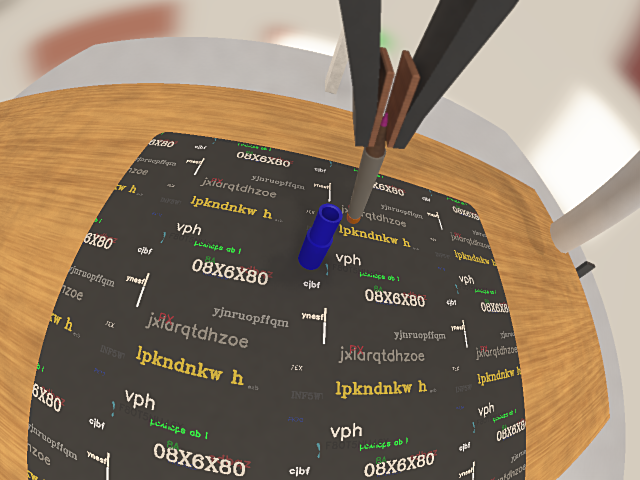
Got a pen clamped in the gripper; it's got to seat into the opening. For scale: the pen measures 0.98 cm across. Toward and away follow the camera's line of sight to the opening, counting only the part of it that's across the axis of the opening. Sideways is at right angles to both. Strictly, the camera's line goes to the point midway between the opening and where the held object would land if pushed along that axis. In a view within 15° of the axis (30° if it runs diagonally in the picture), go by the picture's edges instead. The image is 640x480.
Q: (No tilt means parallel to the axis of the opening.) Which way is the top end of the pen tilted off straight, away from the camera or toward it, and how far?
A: Toward the camera, 23.2 degrees
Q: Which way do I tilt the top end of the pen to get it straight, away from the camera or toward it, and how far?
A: Away from the camera, 23.2 degrees
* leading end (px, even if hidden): (353, 217)
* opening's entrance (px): (330, 212)
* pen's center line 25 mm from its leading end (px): (358, 203)
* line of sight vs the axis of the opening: 44.3°
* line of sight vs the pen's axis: 22.4°
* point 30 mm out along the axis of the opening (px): (344, 182)
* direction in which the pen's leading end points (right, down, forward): [0.00, 0.28, 0.96]
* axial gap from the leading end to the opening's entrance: 3 mm
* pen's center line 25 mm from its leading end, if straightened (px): (366, 193)
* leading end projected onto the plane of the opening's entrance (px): (351, 220)
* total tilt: 23.8°
